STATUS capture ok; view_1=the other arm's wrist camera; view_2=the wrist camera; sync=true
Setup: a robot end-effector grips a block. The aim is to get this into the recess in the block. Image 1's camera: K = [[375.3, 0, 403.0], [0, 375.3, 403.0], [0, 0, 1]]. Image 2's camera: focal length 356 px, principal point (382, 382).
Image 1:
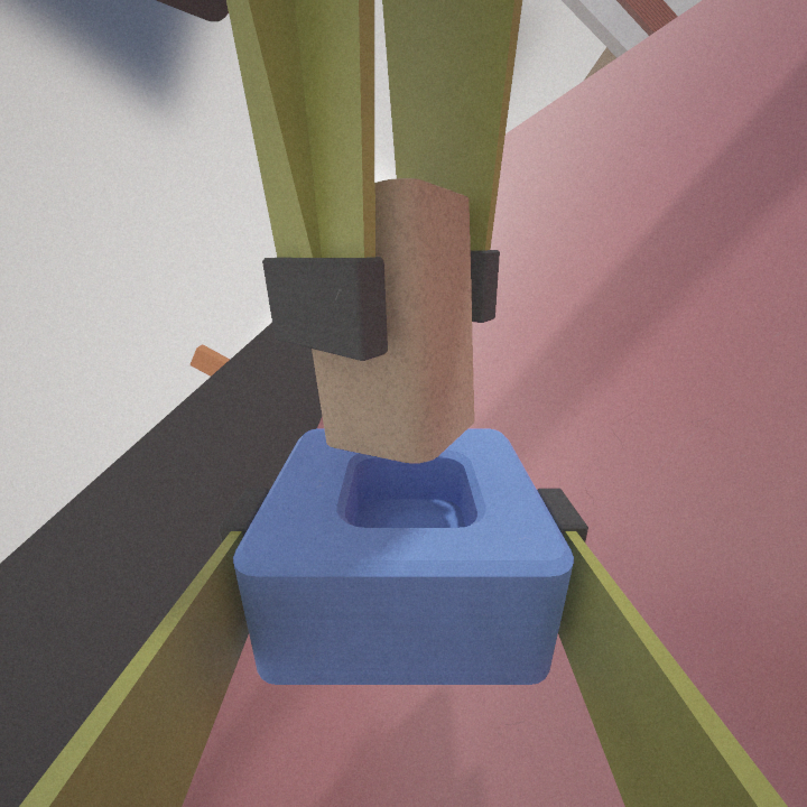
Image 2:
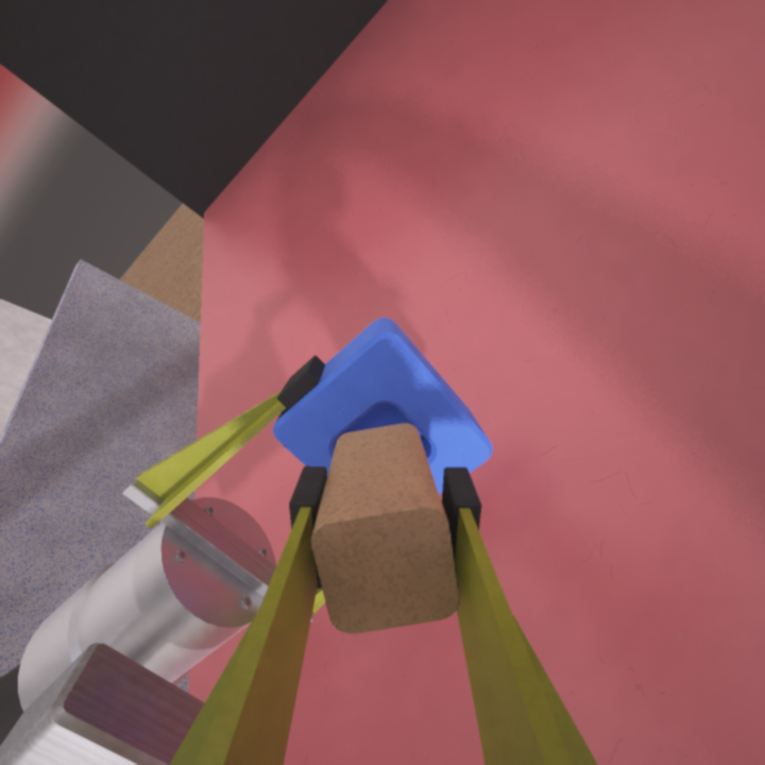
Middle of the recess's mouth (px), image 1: (410, 482)
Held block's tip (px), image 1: (402, 430)
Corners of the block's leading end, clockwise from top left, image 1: (317, 445), (386, 406), (480, 417), (427, 467)
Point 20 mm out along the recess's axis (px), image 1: (411, 405)
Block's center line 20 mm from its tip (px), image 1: (394, 344)
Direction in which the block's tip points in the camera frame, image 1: [0.08, 0.95, 0.31]
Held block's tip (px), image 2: (382, 466)
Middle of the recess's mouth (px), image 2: (383, 450)
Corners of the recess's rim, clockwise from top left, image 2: (326, 447), (387, 398), (438, 453), (379, 497)
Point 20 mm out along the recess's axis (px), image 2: (384, 483)
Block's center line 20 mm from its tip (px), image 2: (383, 499)
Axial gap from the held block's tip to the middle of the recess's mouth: 13.3 mm
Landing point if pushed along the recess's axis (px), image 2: (381, 446)
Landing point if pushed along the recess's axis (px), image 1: (402, 480)
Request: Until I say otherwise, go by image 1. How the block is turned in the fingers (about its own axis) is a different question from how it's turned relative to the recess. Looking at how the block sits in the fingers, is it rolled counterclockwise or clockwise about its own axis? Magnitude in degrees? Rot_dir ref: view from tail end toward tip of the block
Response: 10 degrees counterclockwise
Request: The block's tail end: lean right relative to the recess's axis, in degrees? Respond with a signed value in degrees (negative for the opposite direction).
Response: -5
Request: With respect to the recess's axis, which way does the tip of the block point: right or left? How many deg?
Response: 5 degrees right
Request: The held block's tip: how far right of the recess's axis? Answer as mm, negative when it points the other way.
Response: -1.9
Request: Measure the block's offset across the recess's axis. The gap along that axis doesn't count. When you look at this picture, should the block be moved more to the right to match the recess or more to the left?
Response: right
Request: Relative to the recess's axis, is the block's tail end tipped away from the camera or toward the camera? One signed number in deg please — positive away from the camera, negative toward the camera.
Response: 4
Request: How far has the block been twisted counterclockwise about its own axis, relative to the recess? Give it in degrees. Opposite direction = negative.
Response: -31
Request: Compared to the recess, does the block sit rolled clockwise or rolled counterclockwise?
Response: Clockwise
